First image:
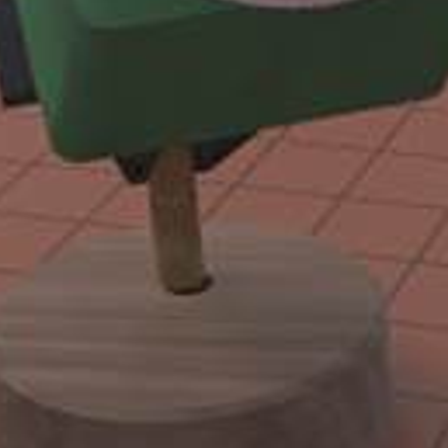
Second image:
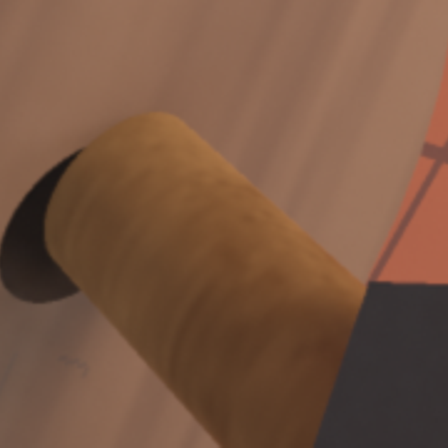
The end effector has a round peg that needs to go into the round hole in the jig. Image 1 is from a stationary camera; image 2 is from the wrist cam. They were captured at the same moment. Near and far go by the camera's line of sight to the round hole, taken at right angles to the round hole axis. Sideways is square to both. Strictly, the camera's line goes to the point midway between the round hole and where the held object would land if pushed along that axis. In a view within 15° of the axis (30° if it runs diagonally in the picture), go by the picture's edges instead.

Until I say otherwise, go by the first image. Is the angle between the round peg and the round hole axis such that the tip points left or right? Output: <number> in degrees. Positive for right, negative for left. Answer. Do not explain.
1

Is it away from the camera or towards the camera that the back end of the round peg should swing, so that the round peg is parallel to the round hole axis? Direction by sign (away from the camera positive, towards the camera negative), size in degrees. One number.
-1

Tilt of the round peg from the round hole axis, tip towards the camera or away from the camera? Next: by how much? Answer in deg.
1 deg towards

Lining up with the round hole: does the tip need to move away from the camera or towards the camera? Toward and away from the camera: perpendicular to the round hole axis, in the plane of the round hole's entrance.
towards

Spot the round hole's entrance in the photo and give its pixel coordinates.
[188, 283]

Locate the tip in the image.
[181, 278]

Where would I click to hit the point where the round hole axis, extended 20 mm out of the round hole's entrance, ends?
[182, 199]

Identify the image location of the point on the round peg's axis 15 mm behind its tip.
[174, 214]

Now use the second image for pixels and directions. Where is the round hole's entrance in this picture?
[82, 220]

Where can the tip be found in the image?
[122, 190]

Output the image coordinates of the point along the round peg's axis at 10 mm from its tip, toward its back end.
[211, 280]

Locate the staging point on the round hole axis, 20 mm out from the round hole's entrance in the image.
[265, 431]

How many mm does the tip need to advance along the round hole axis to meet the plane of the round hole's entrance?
0.3 mm

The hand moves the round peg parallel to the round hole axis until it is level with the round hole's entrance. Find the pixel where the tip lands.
[120, 188]

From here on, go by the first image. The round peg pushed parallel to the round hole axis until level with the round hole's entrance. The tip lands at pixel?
[181, 279]
